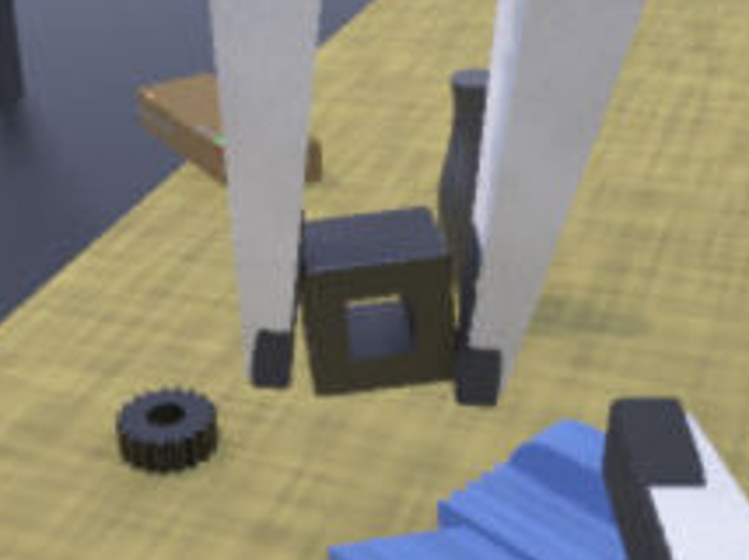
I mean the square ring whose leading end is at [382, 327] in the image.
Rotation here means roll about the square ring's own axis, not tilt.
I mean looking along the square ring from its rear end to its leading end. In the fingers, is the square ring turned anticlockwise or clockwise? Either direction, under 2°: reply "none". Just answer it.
Clockwise
